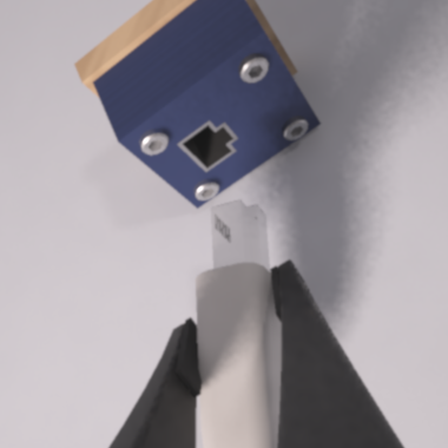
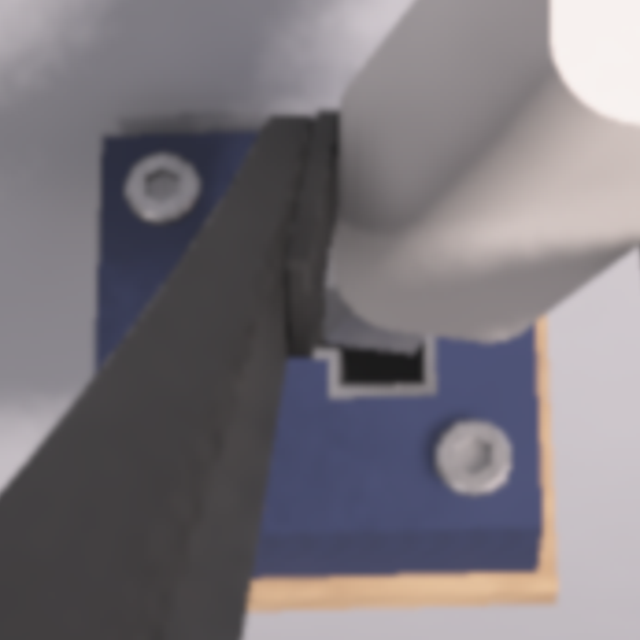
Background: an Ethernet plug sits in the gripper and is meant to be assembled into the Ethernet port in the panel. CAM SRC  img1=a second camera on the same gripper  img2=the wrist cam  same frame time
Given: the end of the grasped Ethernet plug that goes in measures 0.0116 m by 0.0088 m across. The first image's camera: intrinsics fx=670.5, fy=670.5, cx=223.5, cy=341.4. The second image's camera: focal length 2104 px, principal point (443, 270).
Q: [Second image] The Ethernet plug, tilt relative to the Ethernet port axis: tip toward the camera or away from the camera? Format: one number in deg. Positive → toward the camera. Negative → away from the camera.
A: -4
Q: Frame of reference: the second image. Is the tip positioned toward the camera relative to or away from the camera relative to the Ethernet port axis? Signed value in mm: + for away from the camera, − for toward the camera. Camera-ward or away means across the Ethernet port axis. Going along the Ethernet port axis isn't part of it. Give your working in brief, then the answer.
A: The second image: tip at (369, 271), Ethernet port at (381, 316)
The first image: tip at (236, 215), Ethernet port at (207, 147)
Let g be the gap along the axis, d the offset away from the second image's camera, and s the offset to the right in the second image
s ≈ -0.4 mm
In the second image it looks 3.3 mm out along the axis: 0.32 g + 0.95 d = 3.3
In the first image it looks 14.7 mm out along the axis: 0.78 g + 0.6 d + 0.2 s = 14.7
Solving: g = 22.0 mm, d = -3.9 mm
So: -3.9
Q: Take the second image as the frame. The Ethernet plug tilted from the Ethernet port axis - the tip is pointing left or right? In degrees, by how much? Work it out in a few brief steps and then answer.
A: Tip at (369, 271)
30 mm back along its center line: (521, 122)
If it were straight, that would be at (345, 99)
The difference has a component of 172.6 px right
At about 16.95 px/mm, that's 172.6 / 16.95 = 10.2 mm
Its rear end leans asin(10.2 / 30) = 20° that way, so its tip points left
So: left, 20°
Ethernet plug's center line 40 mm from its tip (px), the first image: (248, 403)
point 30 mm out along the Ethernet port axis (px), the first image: (259, 251)
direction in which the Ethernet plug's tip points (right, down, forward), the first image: [-0.05, -0.95, 0.31]
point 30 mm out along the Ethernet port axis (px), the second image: (362, 178)
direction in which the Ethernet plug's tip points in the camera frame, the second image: [-0.33, 0.29, 0.90]
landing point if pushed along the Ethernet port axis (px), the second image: (382, 362)
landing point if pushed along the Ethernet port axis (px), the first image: (199, 139)
